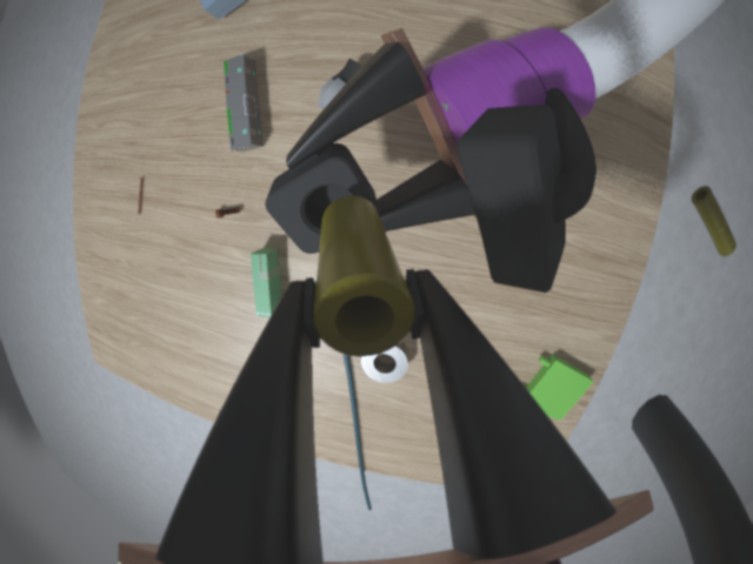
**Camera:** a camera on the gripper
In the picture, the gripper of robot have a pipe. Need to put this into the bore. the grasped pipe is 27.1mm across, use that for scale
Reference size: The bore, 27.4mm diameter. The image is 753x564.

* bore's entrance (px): [330, 210]
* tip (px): [351, 223]
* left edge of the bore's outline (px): [304, 212]
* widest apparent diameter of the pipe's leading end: 57 px
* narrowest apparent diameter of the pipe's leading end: 53 px
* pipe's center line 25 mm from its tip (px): [353, 243]
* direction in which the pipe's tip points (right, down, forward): [-0.12, -0.49, 0.86]
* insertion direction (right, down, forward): [-0.10, -0.68, 0.73]
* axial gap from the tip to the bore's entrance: 14.1 mm
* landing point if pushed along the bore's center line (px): [349, 208]
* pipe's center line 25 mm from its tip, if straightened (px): [353, 255]
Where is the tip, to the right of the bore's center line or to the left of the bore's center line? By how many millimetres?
9.8 mm right
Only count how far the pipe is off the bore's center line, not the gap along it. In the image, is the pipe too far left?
No
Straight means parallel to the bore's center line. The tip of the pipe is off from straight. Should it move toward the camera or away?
toward
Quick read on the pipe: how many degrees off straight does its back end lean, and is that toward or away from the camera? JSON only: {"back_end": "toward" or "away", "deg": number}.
{"back_end": "toward", "deg": 13.3}
